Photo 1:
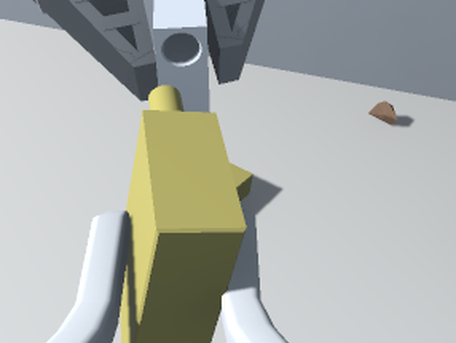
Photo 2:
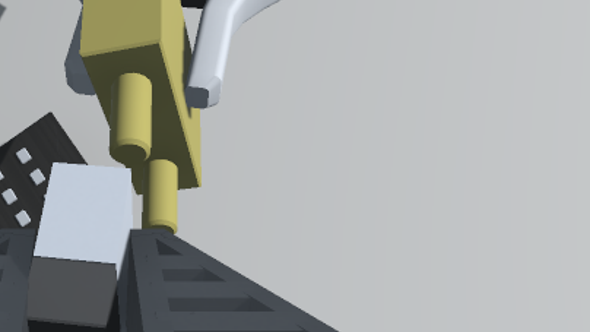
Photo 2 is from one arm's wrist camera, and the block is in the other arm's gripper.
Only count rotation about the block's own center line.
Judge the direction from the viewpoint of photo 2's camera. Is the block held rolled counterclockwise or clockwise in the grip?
counterclockwise

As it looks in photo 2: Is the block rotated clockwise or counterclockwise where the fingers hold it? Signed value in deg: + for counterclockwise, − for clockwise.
12

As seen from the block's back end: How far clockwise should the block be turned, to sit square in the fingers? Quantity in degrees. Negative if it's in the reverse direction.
-12
